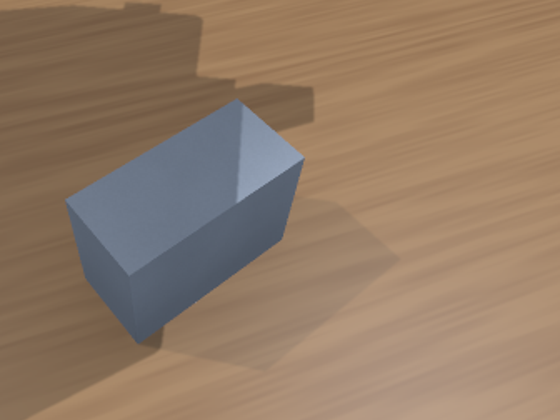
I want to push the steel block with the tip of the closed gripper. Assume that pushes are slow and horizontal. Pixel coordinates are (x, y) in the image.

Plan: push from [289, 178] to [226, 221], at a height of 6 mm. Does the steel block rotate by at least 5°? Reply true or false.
false
